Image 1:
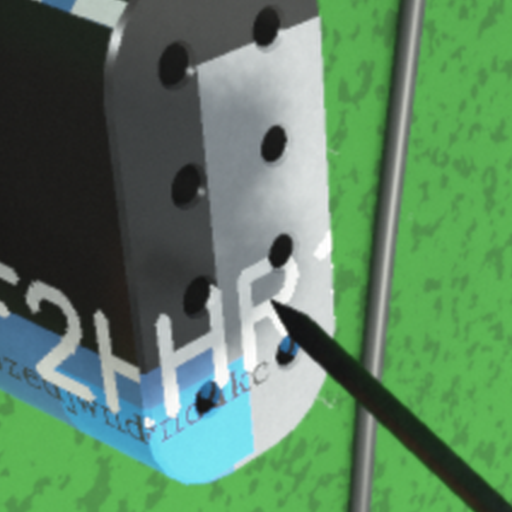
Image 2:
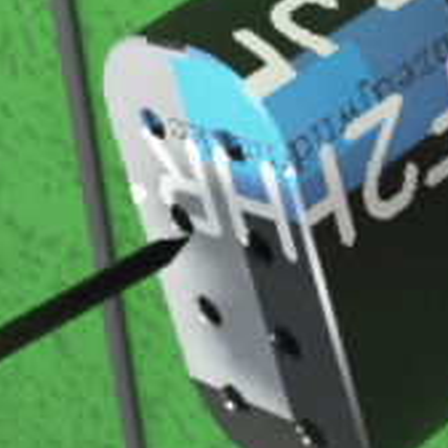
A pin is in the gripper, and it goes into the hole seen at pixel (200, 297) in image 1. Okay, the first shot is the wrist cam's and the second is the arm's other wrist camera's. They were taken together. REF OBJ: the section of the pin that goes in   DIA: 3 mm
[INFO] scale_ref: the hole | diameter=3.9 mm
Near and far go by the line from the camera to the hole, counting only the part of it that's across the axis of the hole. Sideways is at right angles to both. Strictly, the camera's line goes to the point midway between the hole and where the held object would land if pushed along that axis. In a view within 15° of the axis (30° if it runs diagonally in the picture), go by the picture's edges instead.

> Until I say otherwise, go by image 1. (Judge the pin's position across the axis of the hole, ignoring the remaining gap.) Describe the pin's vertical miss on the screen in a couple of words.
Too far up
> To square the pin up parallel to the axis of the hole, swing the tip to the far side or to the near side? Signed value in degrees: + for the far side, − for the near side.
0
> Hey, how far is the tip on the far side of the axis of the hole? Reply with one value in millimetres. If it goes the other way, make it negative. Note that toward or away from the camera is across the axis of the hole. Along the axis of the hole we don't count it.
5.8
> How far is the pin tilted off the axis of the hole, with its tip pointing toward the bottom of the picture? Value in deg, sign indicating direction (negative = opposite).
-16
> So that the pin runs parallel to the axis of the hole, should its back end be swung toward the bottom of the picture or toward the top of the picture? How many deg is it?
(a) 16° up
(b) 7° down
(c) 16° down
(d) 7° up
a
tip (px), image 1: (271, 300)
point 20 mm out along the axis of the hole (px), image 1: (351, 364)
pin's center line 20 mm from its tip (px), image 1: (393, 415)
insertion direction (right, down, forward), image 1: [-0.83, -0.38, 0.41]
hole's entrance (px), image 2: (257, 247)
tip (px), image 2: (188, 238)
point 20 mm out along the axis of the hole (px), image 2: (119, 346)
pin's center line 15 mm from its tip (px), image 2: (97, 288)
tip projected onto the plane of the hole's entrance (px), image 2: (213, 220)
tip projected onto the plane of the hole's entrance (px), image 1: (244, 288)
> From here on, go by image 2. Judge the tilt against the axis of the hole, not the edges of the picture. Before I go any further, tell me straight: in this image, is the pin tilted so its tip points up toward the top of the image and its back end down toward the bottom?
No
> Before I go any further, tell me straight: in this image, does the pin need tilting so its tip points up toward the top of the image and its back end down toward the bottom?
Yes
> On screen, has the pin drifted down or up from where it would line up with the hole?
Up
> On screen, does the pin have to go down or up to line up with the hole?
Down
